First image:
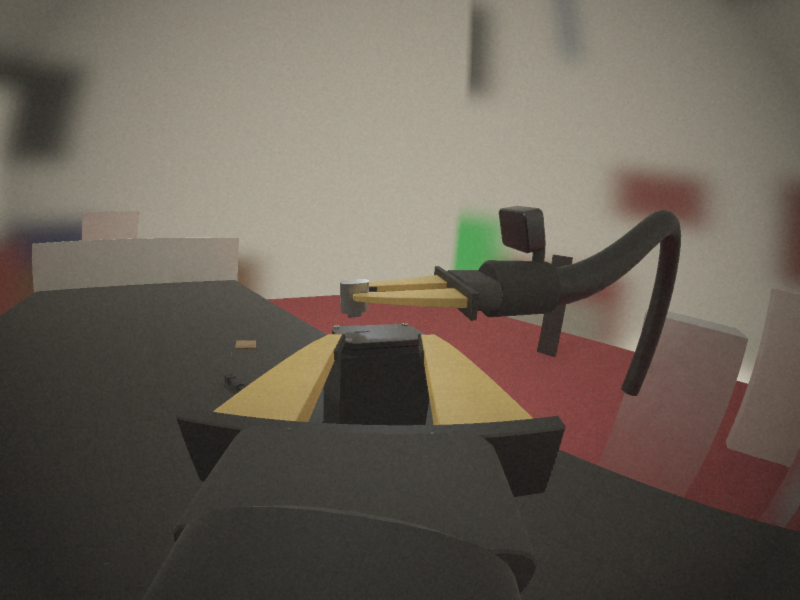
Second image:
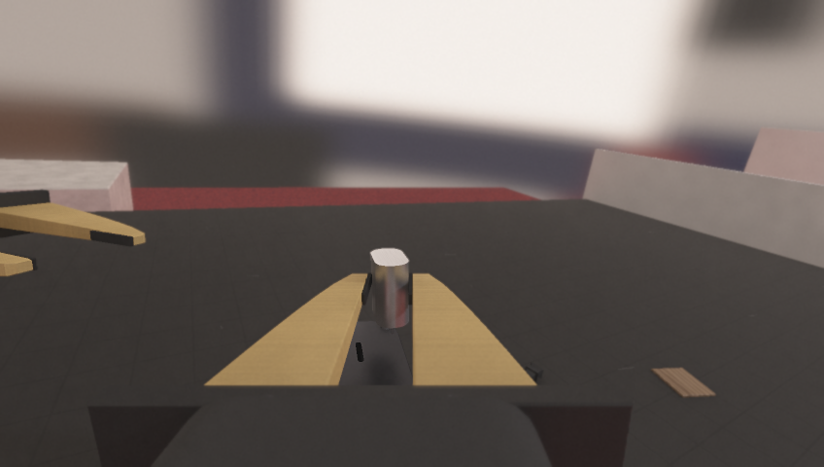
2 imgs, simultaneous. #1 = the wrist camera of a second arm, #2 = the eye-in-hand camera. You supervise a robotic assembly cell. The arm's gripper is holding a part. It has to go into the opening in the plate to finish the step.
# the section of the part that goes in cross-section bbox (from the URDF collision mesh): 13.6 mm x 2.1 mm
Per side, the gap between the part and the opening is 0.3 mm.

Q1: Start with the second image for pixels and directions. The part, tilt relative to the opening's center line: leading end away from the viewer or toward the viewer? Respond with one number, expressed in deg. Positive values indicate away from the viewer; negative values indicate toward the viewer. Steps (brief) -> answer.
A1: Leading end at (390, 327)
30 mm back along its center line: (389, 263)
If it were straight, that would be at (396, 266)
The difference has a component of 2.5 px away from the viewer
At about 0.93 px/mm, that's 2.5 / 0.93 = 2.7 mm
Its top leans asin(2.7 / 30) = 5° that way, so its leading end points toward the viewer
Answer: -5

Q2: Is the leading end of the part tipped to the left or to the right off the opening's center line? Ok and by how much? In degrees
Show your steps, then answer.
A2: Leading end at (390, 327)
30 mm back along its center line: (389, 263)
If it were straight, that would be at (396, 266)
The difference has a component of 7.5 px to the left
At about 2.32 px/mm, that's 7.5 / 2.32 = 3.2 mm
Its top leans asin(3.2 / 30) = 6° that way, so its leading end points to the right
Answer: 6° right

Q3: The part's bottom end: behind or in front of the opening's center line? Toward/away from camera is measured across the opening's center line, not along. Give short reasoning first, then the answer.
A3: The second image: leading end at (390, 327), opening at (359, 351)
The first image: leading end at (354, 316), opening at (362, 331)
Let g be the gap along the axis, d the offset away from the second image's camera, and s the offset to the right in the second image
s ≈ 12.6 mm
In the second image it looks 11.2 mm out along the axis: 0.81 g + 0.59 d - 0.03 s = 11.2
In the first image it looks -7.6 mm across the axis (right is positive): -0.99 d - 0.17 s = -7.6
Solving: g = 10.3 mm, d = 5.5 mm
Answer: Behind

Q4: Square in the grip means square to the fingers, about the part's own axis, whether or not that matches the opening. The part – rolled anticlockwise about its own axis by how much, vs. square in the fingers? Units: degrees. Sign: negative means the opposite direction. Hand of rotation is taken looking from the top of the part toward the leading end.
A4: 13
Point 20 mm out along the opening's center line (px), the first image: (363, 309)
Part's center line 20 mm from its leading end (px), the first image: (354, 295)
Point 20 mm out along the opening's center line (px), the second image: (362, 312)
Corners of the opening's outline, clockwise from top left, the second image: (355, 342), (361, 342), (364, 361), (357, 361)
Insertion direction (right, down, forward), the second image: [-0.11, 0.94, 0.31]
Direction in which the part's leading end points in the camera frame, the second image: [0.00, 0.97, 0.23]
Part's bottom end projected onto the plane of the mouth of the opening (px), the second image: (388, 346)
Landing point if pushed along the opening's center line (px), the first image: (354, 327)
